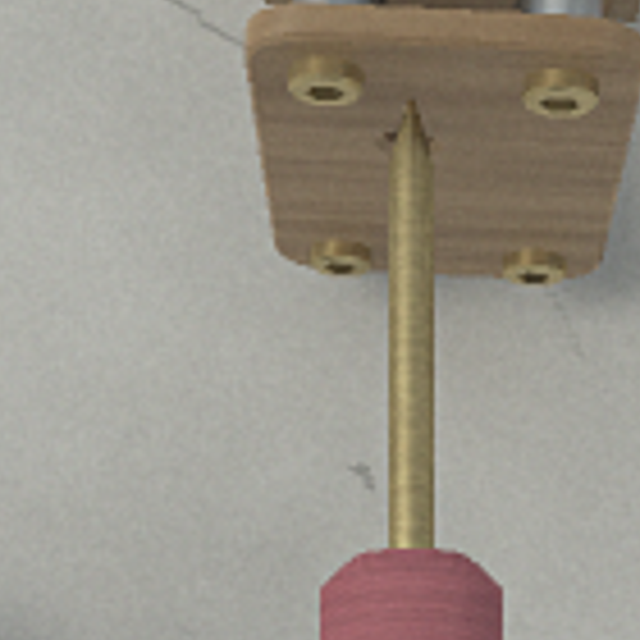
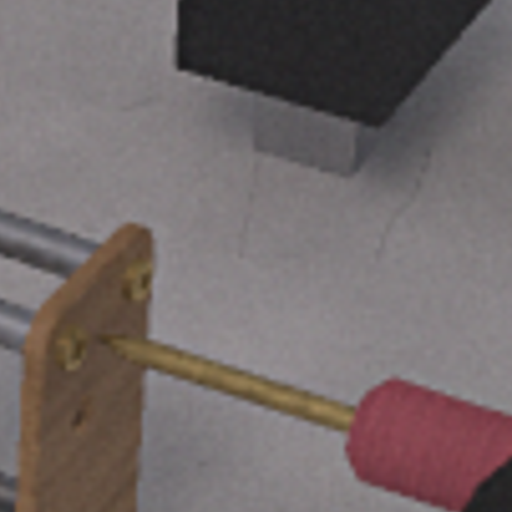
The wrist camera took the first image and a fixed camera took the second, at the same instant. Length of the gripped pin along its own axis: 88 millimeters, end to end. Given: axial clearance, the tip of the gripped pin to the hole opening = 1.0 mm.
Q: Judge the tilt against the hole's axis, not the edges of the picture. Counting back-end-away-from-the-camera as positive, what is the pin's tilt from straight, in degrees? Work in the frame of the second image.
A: 3 degrees
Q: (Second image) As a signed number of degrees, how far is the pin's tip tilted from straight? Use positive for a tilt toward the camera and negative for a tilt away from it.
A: +3°
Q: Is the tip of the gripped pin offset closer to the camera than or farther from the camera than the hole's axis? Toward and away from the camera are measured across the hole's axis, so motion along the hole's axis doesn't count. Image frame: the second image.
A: Closer
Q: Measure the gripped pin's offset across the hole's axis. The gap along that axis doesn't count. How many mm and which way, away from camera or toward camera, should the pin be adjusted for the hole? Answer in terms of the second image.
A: 6.5 mm away from the camera.
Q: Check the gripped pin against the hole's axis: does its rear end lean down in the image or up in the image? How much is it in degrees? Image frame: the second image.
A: 1° up
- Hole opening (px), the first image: (408, 143)
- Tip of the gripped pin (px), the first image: (411, 100)
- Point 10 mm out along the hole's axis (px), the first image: (401, 278)
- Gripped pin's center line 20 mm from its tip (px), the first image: (411, 389)
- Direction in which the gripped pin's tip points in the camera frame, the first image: [0.00, -0.99, 0.17]
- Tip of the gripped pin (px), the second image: (97, 337)
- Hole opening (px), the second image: (84, 413)
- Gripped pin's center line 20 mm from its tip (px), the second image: (263, 391)
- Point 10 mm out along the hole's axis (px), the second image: (163, 441)
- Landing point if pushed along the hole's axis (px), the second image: (90, 334)
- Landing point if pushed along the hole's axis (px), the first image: (412, 86)
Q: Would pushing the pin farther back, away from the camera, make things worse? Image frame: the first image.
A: No
